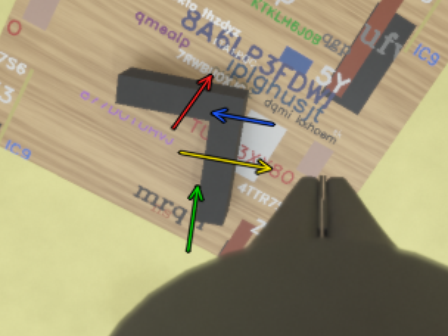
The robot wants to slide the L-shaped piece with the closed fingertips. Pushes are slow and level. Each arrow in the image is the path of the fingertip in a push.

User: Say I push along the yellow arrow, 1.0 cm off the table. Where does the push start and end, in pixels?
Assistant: From (180, 152) to (270, 168)

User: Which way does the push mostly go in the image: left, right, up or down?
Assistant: right

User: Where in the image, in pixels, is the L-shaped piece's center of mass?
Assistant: (201, 131)

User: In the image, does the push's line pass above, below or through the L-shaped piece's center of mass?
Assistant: Below it

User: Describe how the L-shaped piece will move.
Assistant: It slides, and turns counterclockwise by about 30° (seen from above).
